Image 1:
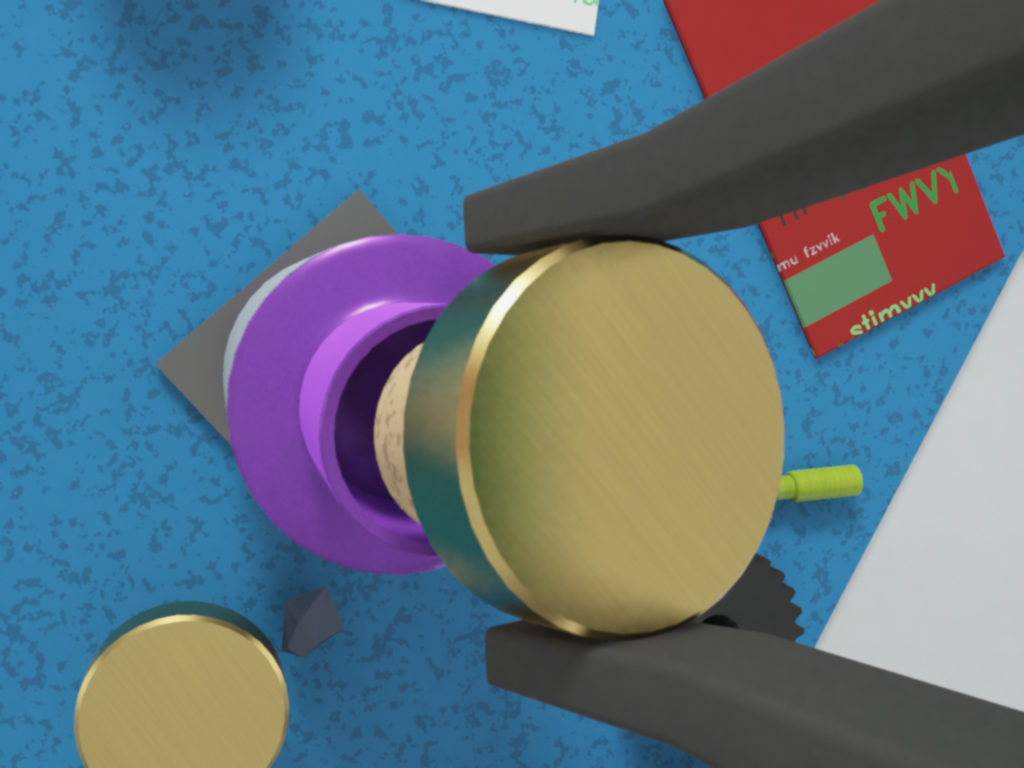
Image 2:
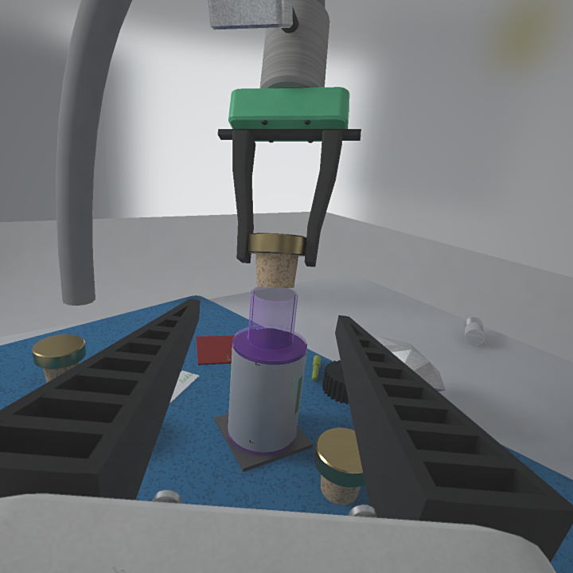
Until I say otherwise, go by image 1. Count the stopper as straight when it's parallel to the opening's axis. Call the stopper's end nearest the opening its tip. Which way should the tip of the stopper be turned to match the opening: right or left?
Right
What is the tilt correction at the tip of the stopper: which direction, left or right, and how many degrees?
Right, 17°
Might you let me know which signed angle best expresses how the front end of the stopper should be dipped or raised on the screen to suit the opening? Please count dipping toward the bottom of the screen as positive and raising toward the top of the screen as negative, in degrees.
-5°
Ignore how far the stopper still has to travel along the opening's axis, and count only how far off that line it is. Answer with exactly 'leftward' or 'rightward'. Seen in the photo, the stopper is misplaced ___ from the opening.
rightward
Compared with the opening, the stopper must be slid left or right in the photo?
Left
